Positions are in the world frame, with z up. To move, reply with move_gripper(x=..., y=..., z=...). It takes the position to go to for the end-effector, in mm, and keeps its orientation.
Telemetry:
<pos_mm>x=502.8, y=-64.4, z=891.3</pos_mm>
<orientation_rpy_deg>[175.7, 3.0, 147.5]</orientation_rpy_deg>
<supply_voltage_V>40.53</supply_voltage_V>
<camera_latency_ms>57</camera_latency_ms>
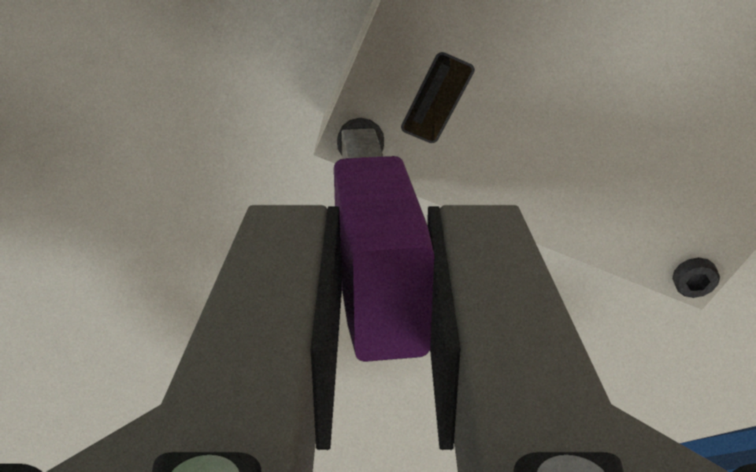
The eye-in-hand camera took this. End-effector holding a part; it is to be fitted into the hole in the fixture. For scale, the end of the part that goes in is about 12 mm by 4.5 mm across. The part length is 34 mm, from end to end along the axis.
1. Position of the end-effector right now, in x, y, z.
x=502.8, y=-64.4, z=891.3
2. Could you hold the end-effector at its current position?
move_gripper(x=502.8, y=-64.4, z=891.3)
